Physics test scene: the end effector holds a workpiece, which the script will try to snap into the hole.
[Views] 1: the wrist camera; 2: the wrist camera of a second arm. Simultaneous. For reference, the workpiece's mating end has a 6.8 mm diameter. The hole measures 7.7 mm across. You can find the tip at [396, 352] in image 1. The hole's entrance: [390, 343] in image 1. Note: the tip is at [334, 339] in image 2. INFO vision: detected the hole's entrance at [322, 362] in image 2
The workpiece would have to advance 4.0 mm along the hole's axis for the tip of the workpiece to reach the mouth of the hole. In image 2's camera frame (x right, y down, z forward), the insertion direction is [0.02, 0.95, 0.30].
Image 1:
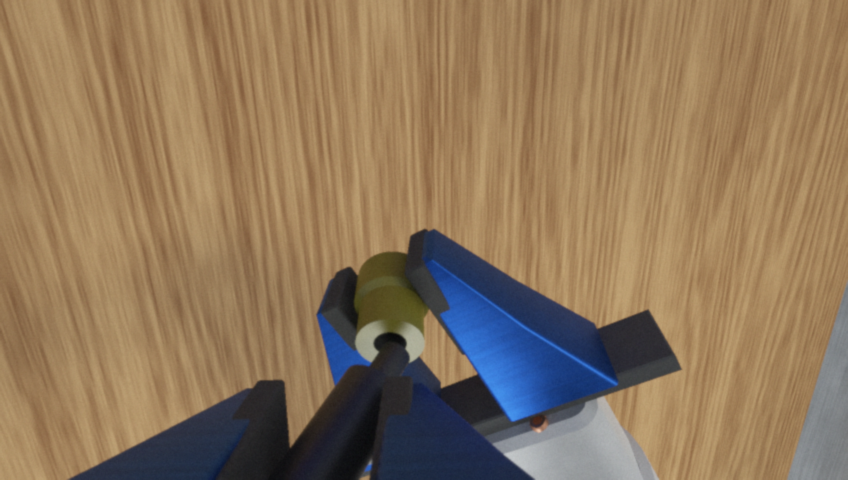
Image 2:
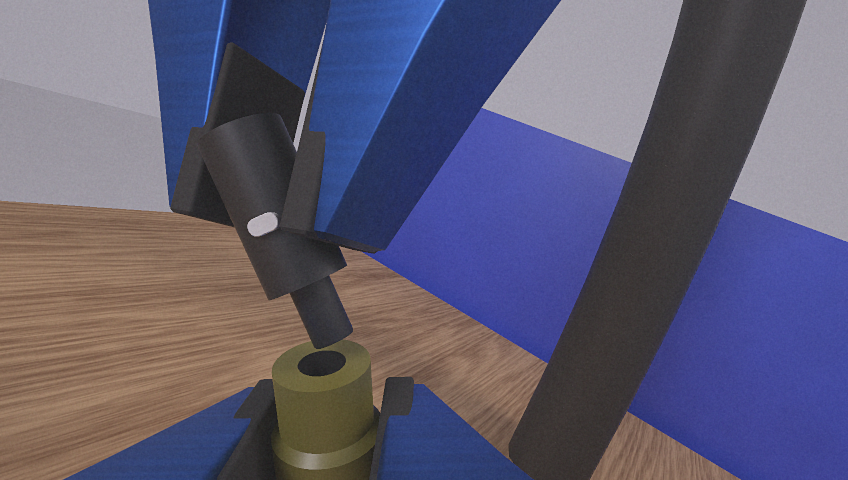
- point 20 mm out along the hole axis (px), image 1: [386, 422]
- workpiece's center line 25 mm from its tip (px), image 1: [333, 451]
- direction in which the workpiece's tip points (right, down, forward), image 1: [0.42, -0.54, 0.73]
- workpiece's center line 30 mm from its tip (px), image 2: [256, 167]
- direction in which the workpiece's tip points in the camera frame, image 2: [0.40, 0.92, 0.07]
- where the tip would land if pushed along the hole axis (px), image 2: [336, 360]
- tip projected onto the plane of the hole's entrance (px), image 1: [397, 338]

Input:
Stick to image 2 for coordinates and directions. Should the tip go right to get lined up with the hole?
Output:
no

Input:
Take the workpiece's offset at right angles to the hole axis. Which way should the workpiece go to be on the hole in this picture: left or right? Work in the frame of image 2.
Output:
left

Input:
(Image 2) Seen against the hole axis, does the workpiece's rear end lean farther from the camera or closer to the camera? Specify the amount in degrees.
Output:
farther, 18 deg

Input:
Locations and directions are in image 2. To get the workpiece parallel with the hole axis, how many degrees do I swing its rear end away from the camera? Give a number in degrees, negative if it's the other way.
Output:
-18

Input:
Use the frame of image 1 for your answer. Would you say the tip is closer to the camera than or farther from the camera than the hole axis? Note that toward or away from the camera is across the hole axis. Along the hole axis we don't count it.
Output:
closer

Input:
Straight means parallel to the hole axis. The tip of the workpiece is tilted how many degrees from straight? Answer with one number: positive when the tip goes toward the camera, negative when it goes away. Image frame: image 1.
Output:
+2°

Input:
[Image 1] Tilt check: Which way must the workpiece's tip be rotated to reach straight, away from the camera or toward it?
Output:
The tip must be rotated 2° away from the camera.
